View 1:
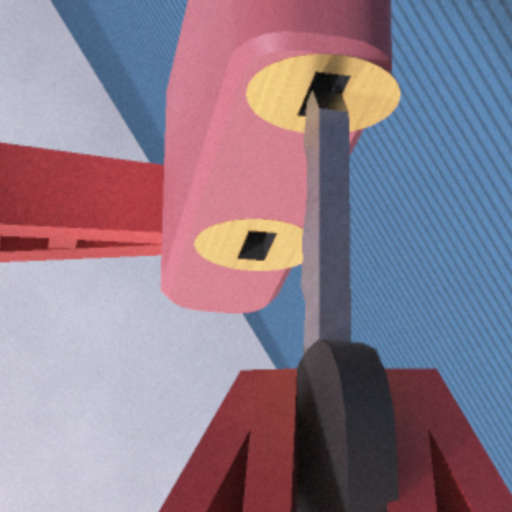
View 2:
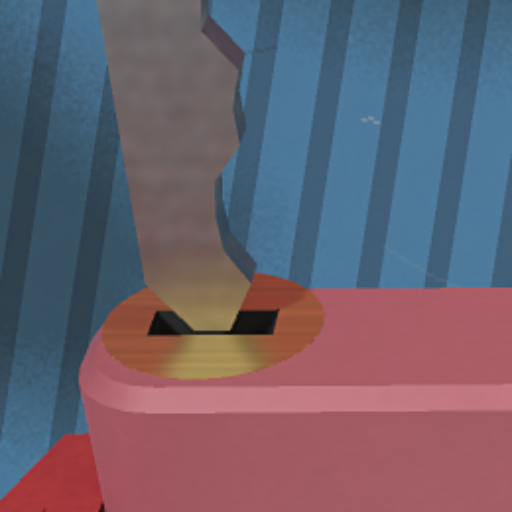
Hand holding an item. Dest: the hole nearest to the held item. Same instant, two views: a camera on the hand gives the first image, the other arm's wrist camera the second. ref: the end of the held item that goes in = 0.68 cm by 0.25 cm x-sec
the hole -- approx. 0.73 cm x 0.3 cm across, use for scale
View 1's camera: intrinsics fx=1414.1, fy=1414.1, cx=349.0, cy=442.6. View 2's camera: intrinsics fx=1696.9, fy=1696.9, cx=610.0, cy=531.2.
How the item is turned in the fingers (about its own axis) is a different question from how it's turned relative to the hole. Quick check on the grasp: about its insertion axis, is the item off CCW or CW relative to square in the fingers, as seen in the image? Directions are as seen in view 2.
CW
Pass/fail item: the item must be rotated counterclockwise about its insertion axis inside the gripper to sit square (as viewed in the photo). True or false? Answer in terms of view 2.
True
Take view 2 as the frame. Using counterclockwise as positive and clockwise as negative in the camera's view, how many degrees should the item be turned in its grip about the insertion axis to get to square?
+13.7°
